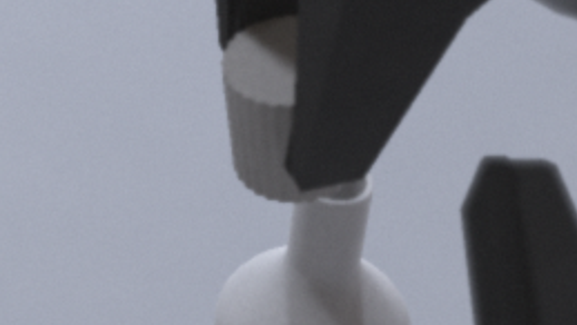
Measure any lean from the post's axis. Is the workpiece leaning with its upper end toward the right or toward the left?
Its upper end is leaning toward the left.

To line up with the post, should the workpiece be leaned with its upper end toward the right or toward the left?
Its upper end should be leaned toward the right.

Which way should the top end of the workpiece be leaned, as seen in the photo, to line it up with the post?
Right

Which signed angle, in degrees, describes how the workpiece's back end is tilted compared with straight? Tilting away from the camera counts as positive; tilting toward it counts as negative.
-8°

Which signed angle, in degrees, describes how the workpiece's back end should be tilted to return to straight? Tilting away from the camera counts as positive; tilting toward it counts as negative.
+8°

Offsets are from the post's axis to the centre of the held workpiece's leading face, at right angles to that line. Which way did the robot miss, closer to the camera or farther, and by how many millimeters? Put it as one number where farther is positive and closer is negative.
-10 mm

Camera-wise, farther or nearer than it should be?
Nearer

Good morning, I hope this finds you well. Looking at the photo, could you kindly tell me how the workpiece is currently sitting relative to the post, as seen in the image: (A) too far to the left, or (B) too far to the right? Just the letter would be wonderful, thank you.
A

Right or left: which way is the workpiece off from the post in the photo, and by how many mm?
Left, 6 mm
